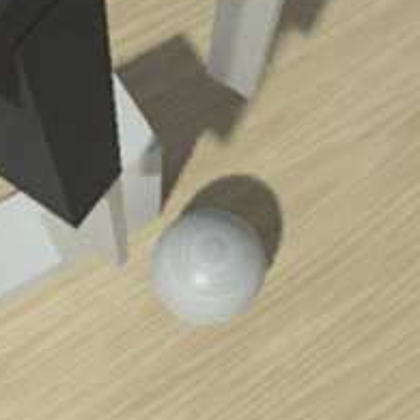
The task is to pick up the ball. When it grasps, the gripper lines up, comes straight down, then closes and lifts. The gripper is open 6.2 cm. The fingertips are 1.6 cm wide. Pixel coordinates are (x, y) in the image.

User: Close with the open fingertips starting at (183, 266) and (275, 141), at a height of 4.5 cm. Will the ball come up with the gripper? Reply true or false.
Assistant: false
